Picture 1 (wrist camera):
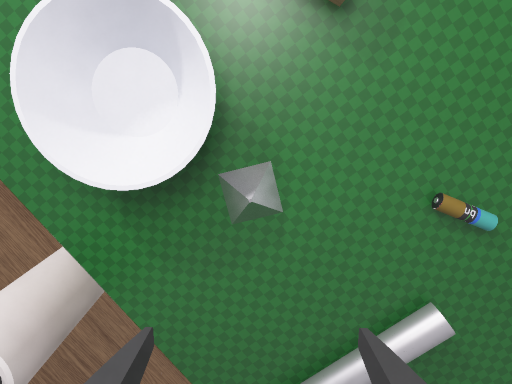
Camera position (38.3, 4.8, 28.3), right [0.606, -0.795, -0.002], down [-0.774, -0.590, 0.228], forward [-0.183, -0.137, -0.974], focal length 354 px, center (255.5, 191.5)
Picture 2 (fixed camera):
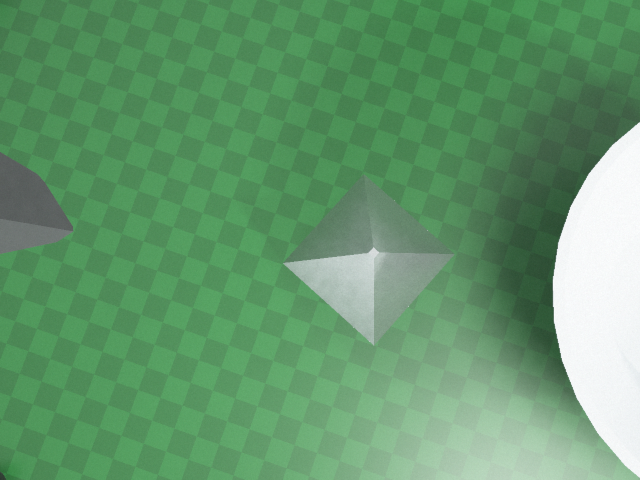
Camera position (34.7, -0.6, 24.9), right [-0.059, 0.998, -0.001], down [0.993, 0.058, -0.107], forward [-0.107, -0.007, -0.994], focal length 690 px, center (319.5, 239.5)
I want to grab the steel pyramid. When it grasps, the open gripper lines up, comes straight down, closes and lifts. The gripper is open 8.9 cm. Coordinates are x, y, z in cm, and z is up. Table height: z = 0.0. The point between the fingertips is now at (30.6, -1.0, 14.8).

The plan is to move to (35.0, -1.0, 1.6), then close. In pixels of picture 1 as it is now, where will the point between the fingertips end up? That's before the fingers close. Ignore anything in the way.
(290, 190)

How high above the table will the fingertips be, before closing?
1.6 cm

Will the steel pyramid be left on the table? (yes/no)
yes

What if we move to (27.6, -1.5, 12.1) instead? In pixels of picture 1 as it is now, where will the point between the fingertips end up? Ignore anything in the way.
(228, 349)

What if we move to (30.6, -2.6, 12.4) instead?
(280, 322)
